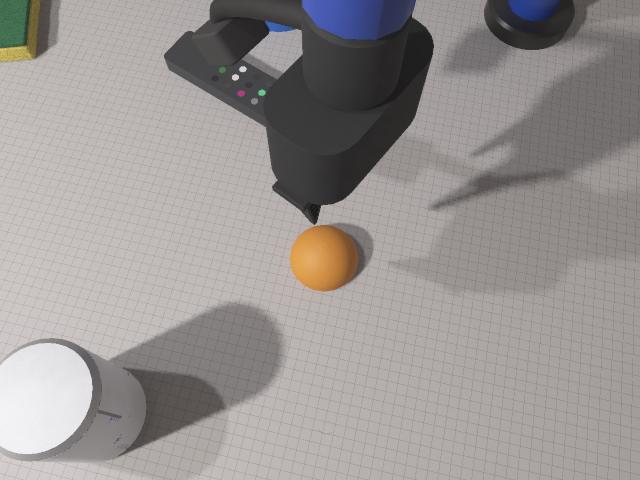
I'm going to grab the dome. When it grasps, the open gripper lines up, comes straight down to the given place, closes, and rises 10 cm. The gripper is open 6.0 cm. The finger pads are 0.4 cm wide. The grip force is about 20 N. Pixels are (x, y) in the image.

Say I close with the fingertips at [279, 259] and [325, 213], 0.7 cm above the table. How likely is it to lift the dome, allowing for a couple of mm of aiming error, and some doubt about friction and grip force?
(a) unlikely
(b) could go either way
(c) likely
a
